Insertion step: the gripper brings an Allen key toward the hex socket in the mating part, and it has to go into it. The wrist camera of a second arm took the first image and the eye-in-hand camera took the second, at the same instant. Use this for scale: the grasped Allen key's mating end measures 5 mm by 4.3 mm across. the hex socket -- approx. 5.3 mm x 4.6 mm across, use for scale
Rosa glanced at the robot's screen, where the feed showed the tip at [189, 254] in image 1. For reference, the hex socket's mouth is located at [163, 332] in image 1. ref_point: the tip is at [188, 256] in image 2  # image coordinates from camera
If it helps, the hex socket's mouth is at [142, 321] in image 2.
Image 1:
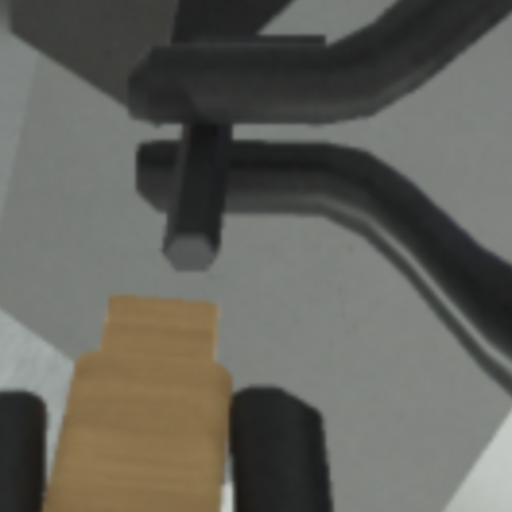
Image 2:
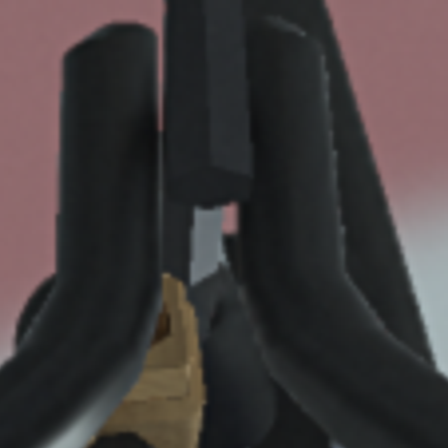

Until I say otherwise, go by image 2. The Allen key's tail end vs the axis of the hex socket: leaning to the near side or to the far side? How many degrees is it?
0 degrees
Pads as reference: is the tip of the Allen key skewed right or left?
Left
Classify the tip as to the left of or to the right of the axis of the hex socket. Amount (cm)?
Right, 0.3 cm
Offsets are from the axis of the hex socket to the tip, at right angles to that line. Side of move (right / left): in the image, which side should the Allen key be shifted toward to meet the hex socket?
Left
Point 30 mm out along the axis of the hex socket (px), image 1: [195, 121]
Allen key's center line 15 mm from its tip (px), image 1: [203, 154]
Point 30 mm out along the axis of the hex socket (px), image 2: [152, 139]
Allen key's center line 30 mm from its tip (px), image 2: [201, 31]
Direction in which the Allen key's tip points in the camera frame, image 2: [-0.06, 0.60, 0.80]
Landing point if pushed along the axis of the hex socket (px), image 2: [180, 329]
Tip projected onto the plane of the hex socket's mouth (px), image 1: [174, 363]
